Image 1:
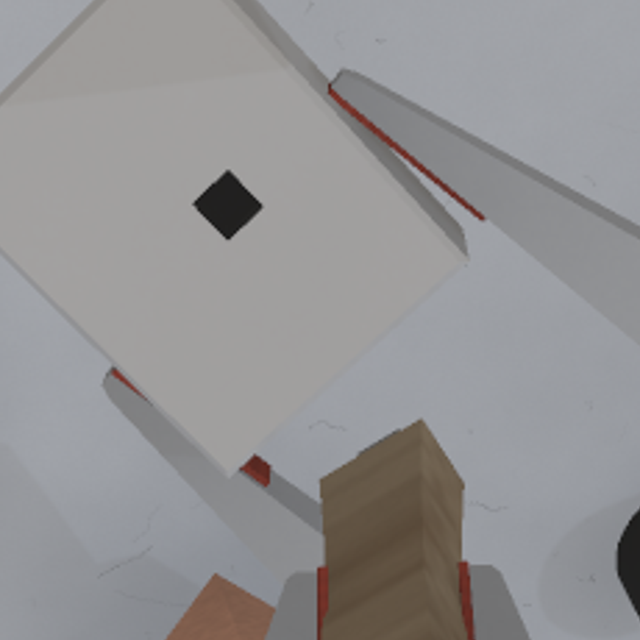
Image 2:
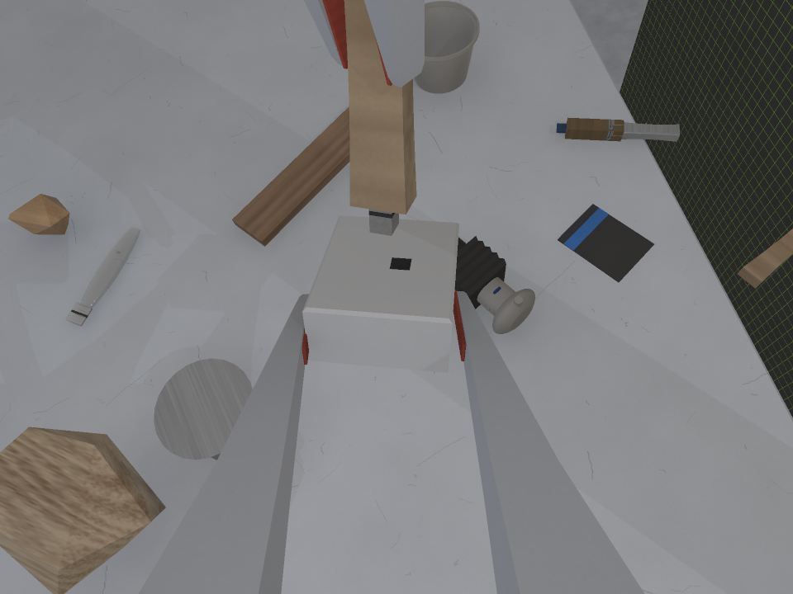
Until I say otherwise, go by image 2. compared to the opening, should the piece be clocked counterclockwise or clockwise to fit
counterclockwise

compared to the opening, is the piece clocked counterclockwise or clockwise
clockwise

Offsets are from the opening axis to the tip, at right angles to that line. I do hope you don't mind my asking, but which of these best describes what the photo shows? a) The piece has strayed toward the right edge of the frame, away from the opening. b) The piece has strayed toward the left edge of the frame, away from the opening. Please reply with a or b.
b

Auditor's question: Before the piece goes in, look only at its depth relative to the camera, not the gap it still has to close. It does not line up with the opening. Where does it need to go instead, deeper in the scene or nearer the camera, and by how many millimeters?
Deeper in the scene, 23.0 mm

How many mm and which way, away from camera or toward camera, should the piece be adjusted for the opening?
23.0 mm away from the camera.

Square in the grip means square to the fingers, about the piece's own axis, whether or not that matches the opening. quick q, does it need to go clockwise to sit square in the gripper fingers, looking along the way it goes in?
yes
